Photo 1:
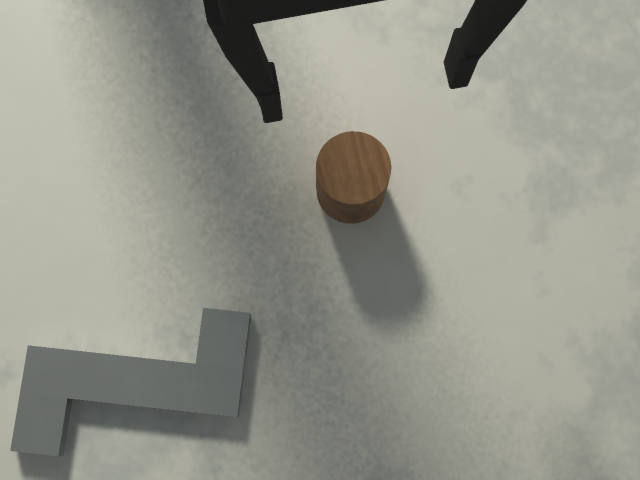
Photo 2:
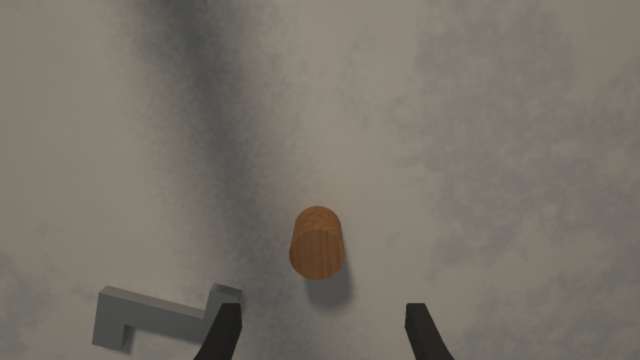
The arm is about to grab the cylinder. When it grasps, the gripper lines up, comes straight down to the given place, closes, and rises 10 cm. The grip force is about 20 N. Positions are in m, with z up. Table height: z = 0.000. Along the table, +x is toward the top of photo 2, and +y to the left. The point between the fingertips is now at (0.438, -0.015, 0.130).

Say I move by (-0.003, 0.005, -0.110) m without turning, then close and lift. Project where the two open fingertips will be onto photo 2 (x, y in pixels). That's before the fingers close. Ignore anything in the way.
(268, 226) and (364, 226)

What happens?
It's held firmly, and lifts cleanly.
